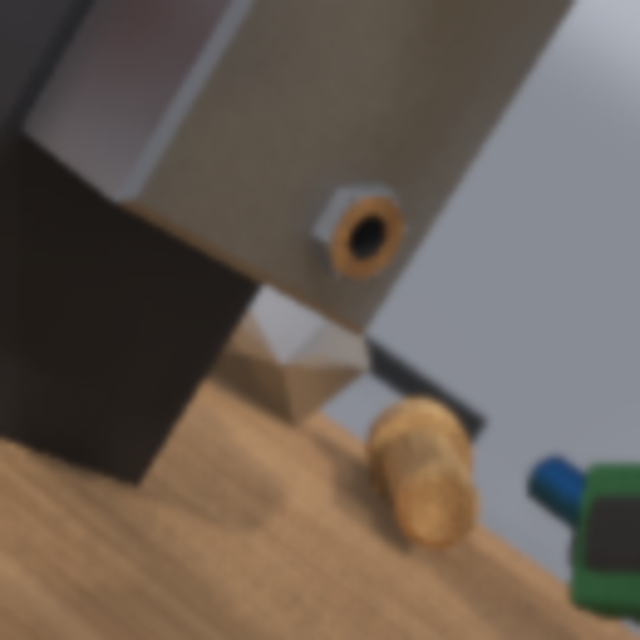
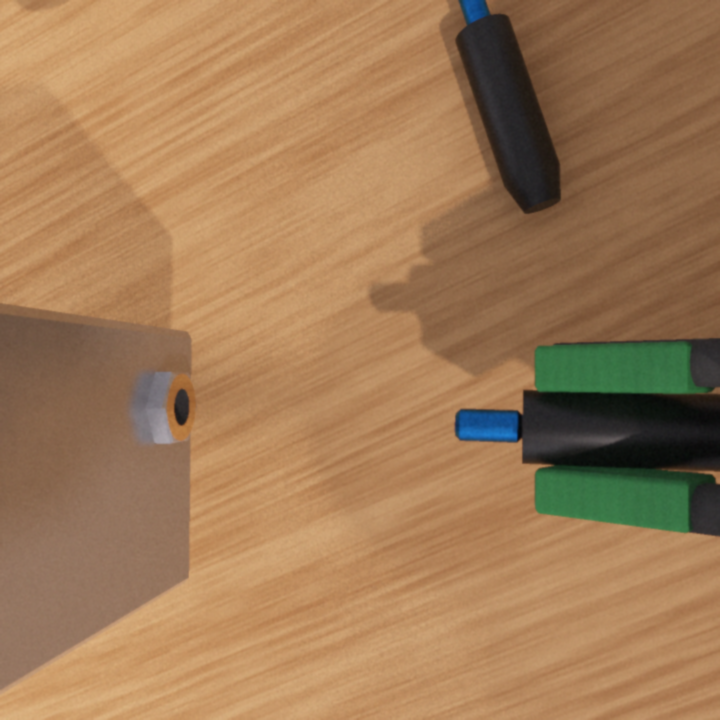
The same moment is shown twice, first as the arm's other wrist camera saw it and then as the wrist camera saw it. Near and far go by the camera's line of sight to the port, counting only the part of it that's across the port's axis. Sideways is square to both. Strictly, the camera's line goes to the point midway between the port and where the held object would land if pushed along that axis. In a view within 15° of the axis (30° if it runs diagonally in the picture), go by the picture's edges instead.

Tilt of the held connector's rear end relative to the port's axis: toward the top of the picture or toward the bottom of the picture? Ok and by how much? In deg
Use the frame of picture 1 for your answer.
0.0 degrees
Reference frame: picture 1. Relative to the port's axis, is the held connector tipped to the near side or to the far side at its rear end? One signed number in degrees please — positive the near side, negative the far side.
+0.9
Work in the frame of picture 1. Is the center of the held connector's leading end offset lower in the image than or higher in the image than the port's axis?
lower
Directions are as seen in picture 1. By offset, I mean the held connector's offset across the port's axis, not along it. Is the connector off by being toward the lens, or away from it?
Toward the lens, 2 mm.
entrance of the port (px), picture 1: [367, 237]
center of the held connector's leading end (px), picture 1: [541, 474]
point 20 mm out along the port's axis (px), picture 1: [466, 300]
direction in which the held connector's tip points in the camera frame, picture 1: [-0.54, -0.47, 0.70]
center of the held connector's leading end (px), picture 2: [455, 424]
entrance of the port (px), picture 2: [181, 407]
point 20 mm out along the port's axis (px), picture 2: [298, 408]
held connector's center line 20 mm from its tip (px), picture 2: [578, 428]
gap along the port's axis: 44 mm
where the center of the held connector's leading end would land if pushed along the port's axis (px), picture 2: [207, 420]
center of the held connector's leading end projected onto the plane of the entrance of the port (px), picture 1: [307, 303]
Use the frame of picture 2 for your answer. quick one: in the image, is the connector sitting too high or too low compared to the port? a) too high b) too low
b
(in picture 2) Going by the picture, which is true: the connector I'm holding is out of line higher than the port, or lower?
lower
